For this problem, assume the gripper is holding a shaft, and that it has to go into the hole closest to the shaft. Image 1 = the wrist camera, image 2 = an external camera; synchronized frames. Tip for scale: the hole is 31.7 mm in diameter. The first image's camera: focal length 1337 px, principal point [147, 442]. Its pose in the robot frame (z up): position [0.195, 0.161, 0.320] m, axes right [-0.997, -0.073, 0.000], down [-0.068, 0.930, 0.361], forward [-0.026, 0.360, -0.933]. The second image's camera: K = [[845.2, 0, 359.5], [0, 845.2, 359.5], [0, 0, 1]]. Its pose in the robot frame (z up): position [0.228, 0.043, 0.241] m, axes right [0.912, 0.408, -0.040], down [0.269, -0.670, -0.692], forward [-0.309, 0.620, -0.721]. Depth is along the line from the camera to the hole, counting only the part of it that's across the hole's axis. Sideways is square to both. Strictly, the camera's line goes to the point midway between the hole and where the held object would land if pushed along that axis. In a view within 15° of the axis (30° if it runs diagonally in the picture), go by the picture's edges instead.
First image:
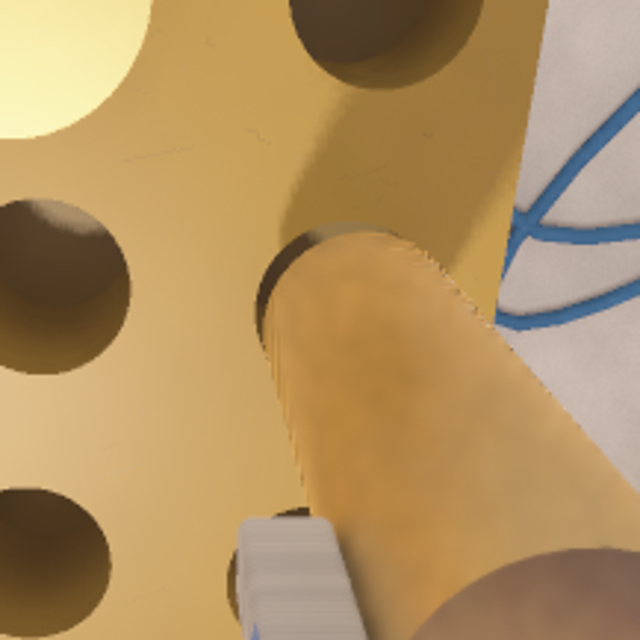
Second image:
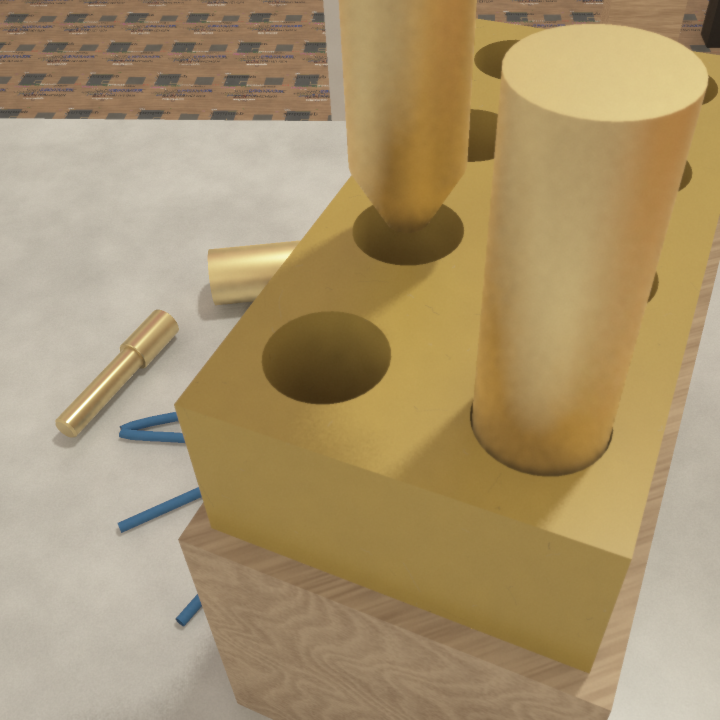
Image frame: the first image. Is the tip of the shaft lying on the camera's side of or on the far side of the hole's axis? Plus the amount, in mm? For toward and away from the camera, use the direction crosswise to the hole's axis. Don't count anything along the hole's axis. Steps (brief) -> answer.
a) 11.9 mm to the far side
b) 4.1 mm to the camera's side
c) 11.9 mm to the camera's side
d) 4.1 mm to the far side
The first image: tip at [345, 298], hole at [345, 310]
The second image: tip at [407, 219], hole at [408, 229]
Let g be the gap along the axis, d the offset away from the first image's camera, and s the offset to the right in the first image
s ≈ 0.9 mm
In the first image it looks -1.9 mm out along the axis: 0.3 g + 0.95 d - 0.01 s = -1.9
In the second image it looks 2.7 mm out along the axis: 0.79 g + 0.6 d - 0.12 s = 2.7
Solving: g = 6.7 mm, d = -4.1 mm
=> b
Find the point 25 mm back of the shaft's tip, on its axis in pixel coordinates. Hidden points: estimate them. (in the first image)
[367, 340]
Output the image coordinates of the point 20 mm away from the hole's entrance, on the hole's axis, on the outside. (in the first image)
[362, 343]
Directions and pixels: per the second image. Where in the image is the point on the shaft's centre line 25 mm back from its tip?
[407, 139]
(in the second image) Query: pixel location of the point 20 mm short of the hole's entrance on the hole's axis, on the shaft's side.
[408, 169]
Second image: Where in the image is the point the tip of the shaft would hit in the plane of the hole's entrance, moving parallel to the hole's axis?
[407, 238]
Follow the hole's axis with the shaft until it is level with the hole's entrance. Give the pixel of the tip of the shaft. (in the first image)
[339, 288]
